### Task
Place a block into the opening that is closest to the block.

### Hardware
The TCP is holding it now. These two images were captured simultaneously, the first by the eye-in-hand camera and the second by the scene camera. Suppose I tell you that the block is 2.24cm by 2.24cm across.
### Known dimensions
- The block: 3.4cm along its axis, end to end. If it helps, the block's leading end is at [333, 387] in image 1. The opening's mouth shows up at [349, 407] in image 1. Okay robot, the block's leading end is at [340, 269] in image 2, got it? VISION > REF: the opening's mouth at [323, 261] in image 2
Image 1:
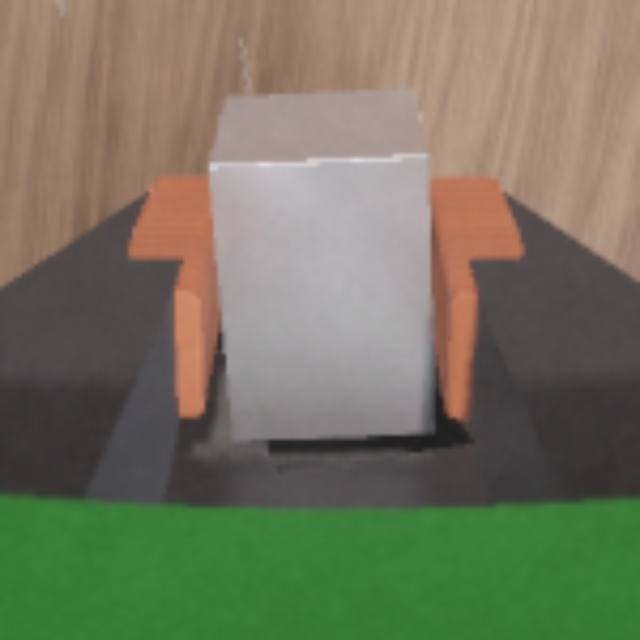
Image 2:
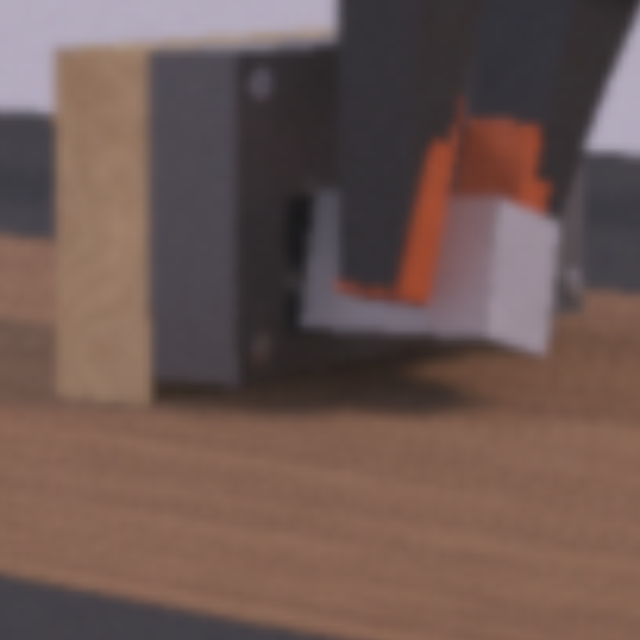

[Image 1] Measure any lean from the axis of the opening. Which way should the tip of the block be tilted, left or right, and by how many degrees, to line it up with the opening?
Left, 4 degrees

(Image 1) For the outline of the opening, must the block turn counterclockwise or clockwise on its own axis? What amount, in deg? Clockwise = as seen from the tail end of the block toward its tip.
15° counterclockwise

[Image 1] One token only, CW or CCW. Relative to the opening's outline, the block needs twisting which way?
CCW

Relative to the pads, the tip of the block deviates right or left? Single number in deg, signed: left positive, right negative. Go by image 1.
-3

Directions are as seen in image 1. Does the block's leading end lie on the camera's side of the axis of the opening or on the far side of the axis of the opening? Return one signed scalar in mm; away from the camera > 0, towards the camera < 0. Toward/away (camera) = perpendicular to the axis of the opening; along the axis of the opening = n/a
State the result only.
0.9

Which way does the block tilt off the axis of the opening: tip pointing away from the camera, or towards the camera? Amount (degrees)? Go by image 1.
2° away

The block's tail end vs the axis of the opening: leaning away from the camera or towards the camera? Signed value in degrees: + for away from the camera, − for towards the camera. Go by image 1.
-2
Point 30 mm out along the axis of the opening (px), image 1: [356, 176]
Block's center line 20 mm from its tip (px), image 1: [325, 238]
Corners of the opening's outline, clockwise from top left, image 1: [236, 371], [411, 351], [474, 443], [276, 471]
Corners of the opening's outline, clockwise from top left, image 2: [284, 197], [360, 187], [361, 322], [285, 337]
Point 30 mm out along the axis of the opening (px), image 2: [478, 271]
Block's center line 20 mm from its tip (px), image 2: [446, 274]
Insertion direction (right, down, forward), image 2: [-0.80, -0.02, 0.61]
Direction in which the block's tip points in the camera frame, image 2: [-0.84, -0.01, 0.55]
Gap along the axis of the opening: 2.2 mm
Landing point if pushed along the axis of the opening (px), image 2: [329, 268]
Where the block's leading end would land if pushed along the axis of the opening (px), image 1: [333, 403]

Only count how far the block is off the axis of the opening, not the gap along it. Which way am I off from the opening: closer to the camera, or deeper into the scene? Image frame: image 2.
Deeper into the scene.

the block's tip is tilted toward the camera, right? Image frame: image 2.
yes
